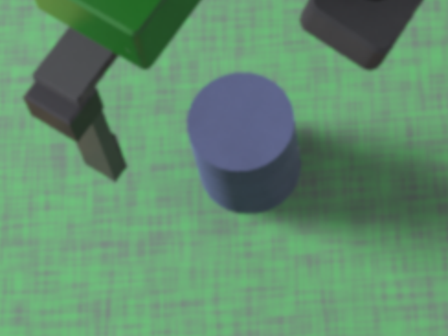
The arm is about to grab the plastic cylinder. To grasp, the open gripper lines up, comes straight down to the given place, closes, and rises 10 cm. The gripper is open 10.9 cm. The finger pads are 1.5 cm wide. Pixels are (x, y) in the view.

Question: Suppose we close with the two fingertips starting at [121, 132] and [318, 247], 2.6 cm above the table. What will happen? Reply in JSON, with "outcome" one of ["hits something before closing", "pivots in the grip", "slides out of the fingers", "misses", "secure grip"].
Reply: {"outcome": "slides out of the fingers"}
